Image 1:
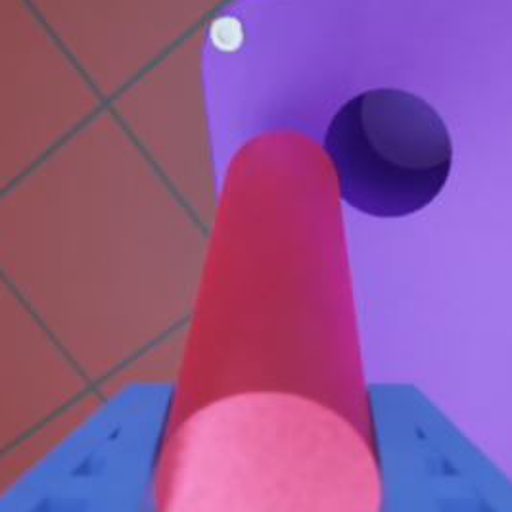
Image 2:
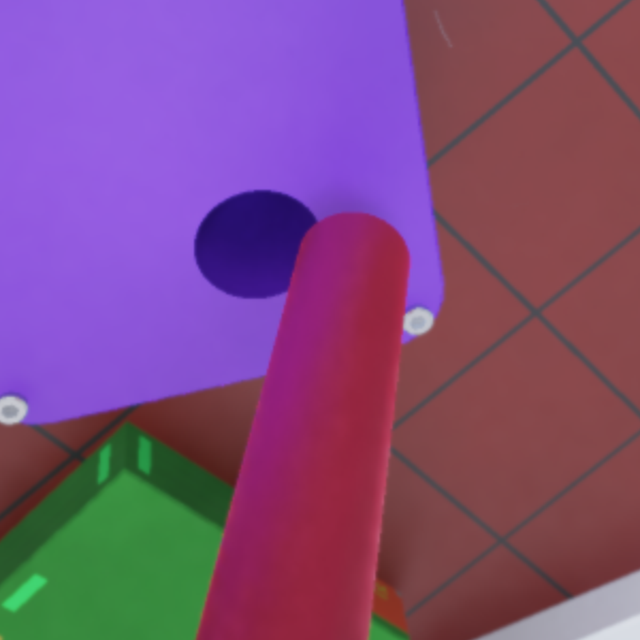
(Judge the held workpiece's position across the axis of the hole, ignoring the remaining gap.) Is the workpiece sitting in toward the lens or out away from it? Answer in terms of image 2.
in
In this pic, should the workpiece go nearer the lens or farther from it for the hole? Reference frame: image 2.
Farther
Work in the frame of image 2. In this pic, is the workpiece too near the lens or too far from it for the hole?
Too near
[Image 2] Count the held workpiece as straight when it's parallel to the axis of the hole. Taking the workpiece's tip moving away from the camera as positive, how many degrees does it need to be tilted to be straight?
-2°
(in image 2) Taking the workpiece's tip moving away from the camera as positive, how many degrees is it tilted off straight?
2°
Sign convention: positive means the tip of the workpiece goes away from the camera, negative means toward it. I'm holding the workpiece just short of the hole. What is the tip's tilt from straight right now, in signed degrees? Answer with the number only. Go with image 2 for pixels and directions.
2
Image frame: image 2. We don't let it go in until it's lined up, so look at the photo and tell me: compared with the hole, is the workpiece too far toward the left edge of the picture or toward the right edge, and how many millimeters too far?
Toward the right edge, 14.6 mm
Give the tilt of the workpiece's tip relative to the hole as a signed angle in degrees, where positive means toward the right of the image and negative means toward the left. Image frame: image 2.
+13°
